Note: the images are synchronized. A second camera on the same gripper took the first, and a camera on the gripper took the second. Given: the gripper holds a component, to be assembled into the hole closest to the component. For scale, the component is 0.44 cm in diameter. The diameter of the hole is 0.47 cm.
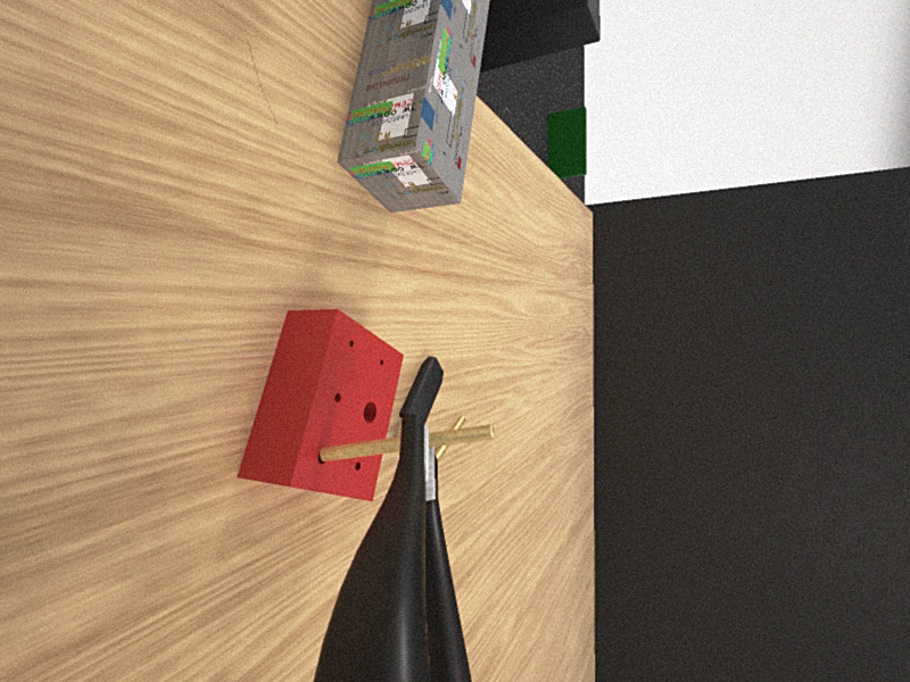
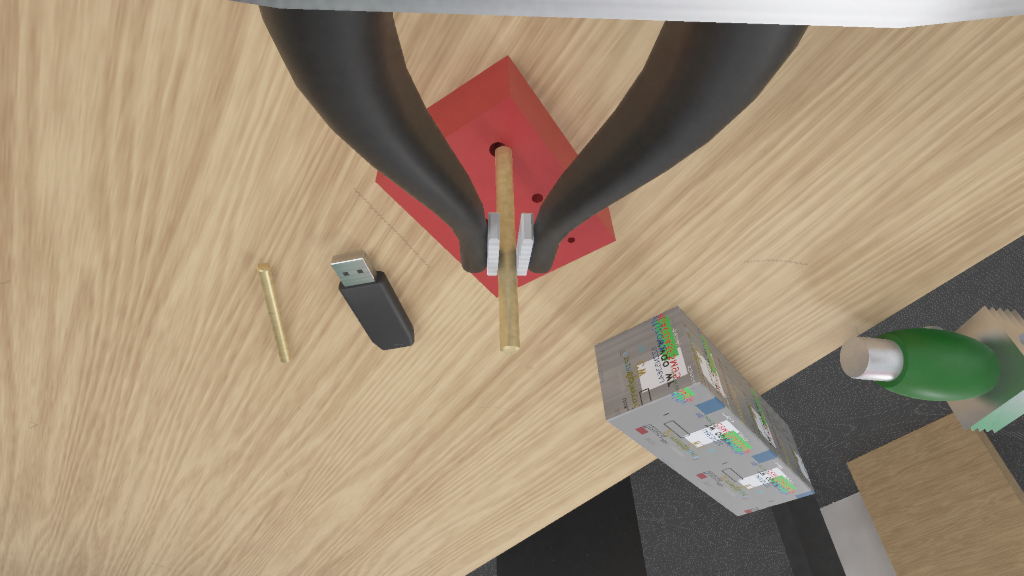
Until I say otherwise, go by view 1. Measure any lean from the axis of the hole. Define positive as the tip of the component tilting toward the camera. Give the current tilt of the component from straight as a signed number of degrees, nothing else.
11

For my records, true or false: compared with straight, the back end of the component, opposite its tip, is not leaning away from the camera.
False

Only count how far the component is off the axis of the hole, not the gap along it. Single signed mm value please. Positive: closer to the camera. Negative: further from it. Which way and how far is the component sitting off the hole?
1.2

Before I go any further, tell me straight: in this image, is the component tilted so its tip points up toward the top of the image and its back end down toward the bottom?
No

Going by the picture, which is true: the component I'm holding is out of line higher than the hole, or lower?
higher

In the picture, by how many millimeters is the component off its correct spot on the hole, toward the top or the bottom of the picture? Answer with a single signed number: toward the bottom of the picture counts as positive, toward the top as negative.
-0.7 mm
